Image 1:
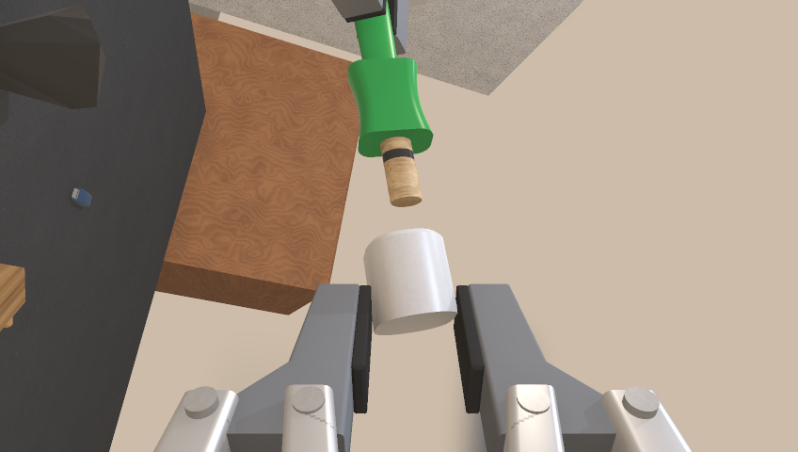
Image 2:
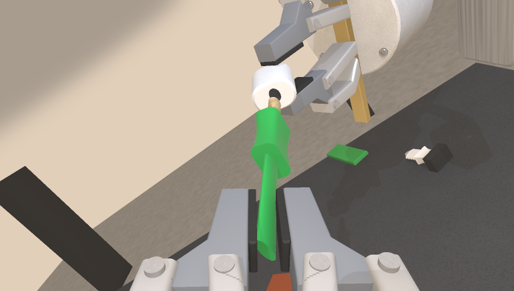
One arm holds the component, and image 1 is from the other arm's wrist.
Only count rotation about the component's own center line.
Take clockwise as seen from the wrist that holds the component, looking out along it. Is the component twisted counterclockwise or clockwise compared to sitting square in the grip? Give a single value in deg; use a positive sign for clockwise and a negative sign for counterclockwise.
-26
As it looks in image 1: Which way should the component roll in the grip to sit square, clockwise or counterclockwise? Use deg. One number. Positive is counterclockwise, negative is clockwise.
26
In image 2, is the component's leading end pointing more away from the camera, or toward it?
away
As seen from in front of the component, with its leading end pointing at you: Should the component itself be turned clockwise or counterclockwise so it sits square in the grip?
counterclockwise
